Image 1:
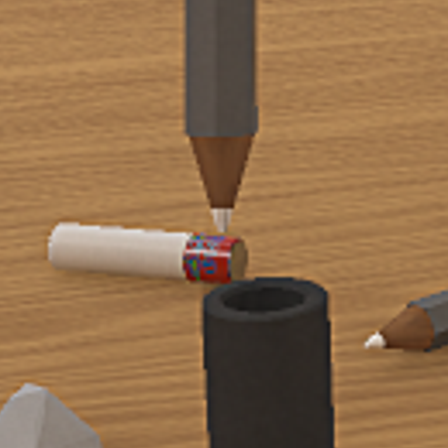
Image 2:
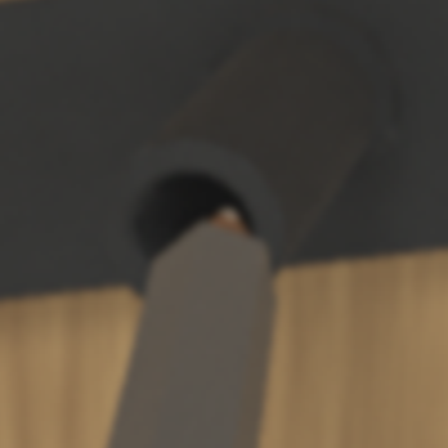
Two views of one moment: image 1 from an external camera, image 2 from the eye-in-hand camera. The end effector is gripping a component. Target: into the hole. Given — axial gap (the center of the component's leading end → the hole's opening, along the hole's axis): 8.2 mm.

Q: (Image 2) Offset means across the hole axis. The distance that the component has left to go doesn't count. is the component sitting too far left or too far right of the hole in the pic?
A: too far right

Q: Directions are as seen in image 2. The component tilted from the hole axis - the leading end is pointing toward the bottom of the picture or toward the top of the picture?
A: Up

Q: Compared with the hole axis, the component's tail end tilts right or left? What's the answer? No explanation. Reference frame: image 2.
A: Right

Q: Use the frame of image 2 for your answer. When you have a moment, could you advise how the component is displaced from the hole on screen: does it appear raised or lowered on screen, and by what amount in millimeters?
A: Raised, 4.6 mm
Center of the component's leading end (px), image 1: (222, 232)
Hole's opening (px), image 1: (264, 296)
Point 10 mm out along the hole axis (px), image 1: (261, 227)
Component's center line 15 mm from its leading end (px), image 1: (221, 125)
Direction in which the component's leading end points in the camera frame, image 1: [0.00, 1.00, 0.02]
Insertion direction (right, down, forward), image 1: [0.02, 0.98, 0.21]
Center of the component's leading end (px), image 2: (228, 217)
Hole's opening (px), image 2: (191, 232)
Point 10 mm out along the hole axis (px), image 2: (162, 267)
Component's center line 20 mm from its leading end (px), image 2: (209, 312)
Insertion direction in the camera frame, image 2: [0.28, -0.31, 0.91]
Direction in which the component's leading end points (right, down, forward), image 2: [0.11, -0.38, 0.92]
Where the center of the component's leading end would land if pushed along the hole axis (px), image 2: (249, 190)
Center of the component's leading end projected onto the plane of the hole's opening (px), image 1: (225, 288)

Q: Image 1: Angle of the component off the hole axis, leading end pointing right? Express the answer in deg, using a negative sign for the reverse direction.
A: -2

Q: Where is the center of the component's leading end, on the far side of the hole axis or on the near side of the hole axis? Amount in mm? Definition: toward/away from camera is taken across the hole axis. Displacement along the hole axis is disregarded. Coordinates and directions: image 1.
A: 4.7 mm to the far side

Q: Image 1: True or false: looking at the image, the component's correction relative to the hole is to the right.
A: True

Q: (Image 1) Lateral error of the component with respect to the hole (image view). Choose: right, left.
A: Left
